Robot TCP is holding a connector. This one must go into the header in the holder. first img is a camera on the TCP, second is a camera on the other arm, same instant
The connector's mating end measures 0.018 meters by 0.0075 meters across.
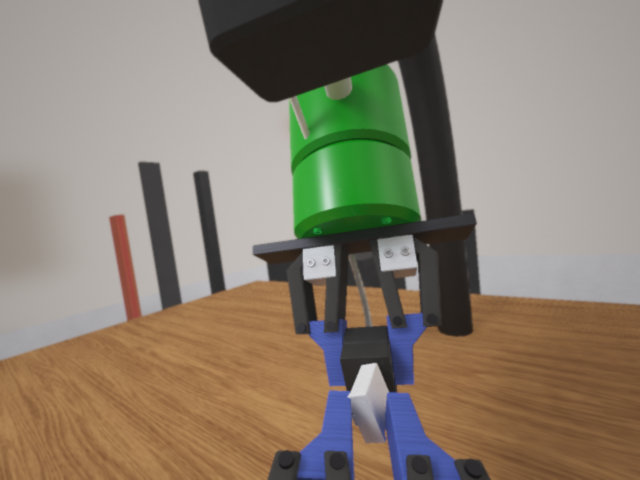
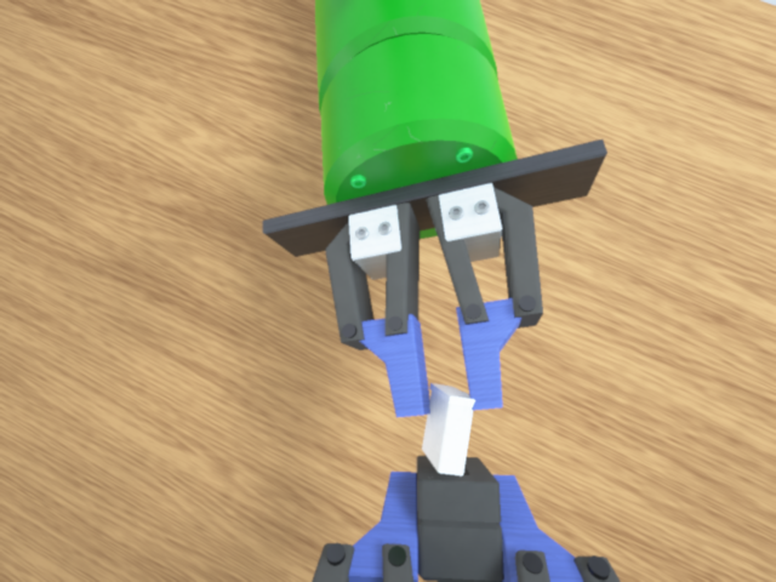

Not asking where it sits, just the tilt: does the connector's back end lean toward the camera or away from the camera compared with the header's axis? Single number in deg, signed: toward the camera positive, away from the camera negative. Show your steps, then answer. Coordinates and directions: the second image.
If it were straight, the connector would be seen about 78° from end-on
It's seen about 72° from end-on
Its back end leans 78 - 72 = 6° toward the camera, so its leading end points away from the camera
Answer: +6
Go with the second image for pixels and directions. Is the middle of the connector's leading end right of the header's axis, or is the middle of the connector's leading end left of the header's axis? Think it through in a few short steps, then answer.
Leading end at (440, 461), header at (452, 466)
Gap along the axis ≈ 2.3 mm
Pushed straight in, it lands at (441, 470)
Its miss has a component of 11.4 px left
Scale that way ≈ 3.34 px/mm
Offset = 11.4 / 3.34 = 3.4 mm
Answer: left
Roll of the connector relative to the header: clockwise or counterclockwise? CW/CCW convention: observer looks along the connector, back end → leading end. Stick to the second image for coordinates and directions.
counterclockwise
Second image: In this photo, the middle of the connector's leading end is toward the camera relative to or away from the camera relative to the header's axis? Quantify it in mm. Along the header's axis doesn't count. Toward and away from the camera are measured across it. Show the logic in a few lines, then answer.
The second image: leading end at (440, 461), header at (452, 466)
The first image: leading end at (376, 382), header at (369, 387)
Let g be the gap along the axis, d the offset away from the second image's camera, and s the offset to the right in the second image
s ≈ -3.4 mm
In the second image it looks 1.2 mm out along the axis: 0.98 g + 0.21 d = 1.2
In the first image it looks -2.2 mm out along the axis: 0.7 g + 0.71 d + 0.07 s = -2.2
Solving: g = 2.3 mm, d = -5.0 mm
Answer: toward, 5.0 mm
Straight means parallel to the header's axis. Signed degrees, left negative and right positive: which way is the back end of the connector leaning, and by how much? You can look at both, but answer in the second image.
+10°
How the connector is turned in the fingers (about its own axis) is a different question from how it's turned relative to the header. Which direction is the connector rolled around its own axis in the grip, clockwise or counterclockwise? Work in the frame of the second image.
counterclockwise
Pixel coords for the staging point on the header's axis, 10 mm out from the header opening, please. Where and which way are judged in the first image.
(369, 406)
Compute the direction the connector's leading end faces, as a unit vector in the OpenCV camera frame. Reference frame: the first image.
[0.37, -0.22, 0.90]
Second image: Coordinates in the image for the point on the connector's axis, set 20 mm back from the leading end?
(451, 394)
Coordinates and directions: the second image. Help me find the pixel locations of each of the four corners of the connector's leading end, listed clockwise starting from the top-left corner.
(421, 449), (443, 452), (463, 476), (437, 473)
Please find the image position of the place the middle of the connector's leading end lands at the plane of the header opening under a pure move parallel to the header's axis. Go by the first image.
(376, 378)
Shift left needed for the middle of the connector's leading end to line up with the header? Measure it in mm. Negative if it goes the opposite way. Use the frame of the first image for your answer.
+3.0
